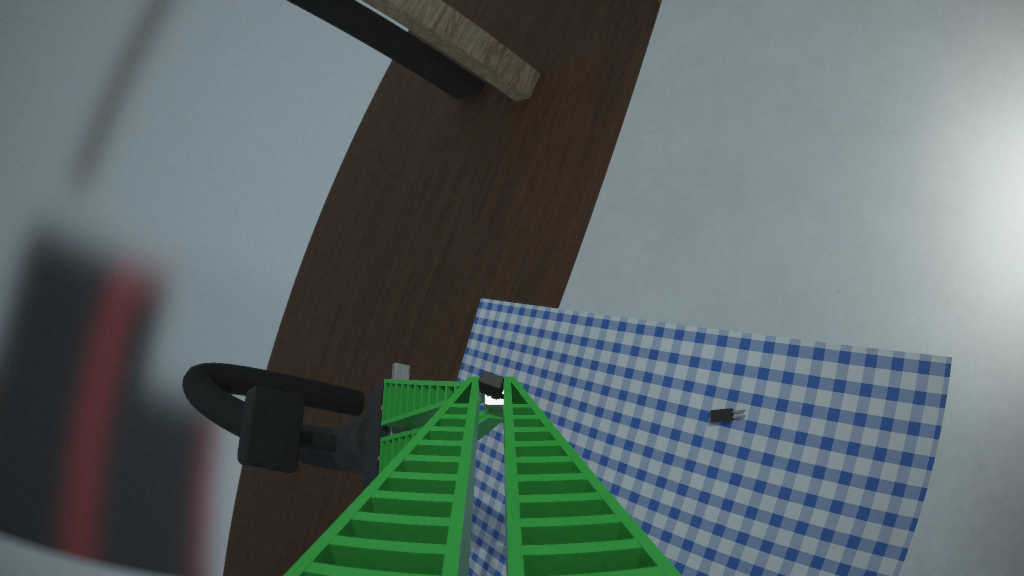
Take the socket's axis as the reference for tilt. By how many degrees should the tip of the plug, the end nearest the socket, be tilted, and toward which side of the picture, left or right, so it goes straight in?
2° to the left
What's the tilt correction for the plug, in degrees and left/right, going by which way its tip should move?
2° left
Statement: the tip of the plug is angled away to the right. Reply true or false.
true
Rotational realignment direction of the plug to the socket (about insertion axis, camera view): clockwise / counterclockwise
counterclockwise
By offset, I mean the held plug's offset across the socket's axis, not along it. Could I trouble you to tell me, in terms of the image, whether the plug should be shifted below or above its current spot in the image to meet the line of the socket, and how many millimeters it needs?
Above, 3.3 mm
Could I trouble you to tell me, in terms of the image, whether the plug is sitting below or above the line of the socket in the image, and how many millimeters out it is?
Below, 3.3 mm
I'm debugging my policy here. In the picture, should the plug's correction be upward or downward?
Upward
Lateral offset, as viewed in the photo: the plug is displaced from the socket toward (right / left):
Left
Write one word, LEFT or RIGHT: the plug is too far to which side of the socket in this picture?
LEFT
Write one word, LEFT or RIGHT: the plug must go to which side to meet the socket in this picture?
RIGHT
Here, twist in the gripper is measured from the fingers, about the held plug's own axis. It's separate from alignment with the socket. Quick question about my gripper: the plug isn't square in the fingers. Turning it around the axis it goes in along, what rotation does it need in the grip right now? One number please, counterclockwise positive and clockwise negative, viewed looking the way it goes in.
20°
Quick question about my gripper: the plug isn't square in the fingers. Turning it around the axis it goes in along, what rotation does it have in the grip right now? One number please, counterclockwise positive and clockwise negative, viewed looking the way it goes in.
-20°
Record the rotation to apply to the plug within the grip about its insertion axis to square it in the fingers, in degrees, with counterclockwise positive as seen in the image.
+20°
